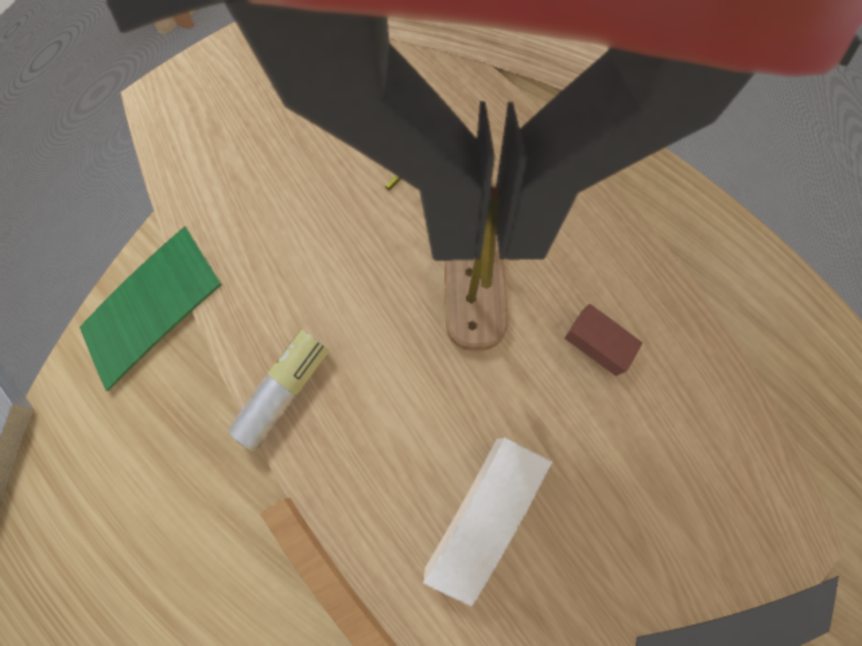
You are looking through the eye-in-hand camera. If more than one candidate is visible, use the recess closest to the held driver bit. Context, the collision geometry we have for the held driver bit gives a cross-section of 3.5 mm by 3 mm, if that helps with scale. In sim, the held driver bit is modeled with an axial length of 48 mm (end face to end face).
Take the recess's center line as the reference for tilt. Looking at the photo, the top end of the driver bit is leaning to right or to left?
left
